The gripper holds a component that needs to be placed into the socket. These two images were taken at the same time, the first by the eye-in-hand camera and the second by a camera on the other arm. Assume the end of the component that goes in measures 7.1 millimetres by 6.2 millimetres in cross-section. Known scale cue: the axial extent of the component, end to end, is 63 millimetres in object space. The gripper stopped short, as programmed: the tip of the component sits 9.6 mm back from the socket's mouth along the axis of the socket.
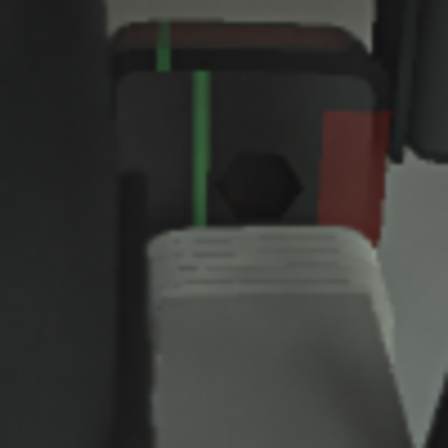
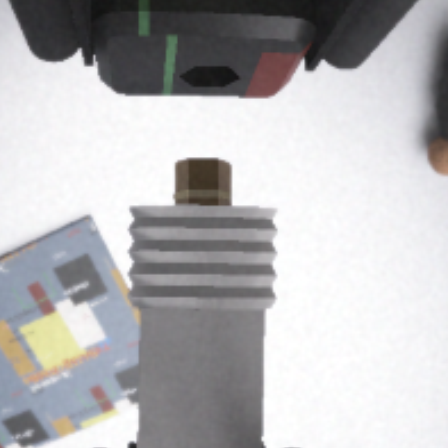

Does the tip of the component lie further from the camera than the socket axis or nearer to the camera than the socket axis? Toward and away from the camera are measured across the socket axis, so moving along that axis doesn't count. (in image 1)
further
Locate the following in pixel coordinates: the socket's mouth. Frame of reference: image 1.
(259, 186)
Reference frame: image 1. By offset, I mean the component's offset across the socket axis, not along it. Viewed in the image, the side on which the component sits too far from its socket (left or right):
Left
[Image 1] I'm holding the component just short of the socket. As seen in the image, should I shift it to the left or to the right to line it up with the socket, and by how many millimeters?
To the right, 1.4 mm
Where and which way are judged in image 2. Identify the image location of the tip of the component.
(202, 161)
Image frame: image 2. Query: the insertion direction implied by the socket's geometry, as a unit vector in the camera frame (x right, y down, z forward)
[0.01, -1.00, 0.04]
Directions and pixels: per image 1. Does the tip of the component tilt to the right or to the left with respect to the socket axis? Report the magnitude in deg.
right, 1°
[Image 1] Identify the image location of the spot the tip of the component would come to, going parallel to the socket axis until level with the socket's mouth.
(250, 225)
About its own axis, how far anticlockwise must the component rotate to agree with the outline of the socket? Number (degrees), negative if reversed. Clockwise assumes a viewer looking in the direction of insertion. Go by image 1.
-3
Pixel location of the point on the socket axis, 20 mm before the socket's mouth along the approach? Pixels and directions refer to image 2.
(212, 240)
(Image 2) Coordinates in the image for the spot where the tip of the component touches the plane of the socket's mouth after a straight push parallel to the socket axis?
(201, 88)
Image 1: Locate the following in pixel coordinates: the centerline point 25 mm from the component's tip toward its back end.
(273, 405)
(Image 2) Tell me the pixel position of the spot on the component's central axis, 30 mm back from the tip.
(199, 406)
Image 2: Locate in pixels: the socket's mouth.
(210, 77)
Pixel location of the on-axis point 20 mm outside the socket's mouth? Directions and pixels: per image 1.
(274, 256)
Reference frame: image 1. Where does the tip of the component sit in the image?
(256, 258)
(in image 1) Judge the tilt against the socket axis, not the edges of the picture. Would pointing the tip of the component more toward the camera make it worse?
Yes
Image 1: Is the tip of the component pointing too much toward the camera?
Yes
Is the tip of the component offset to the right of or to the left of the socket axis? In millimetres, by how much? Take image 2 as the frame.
left, 1.1 mm
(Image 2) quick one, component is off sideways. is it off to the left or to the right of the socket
to the left
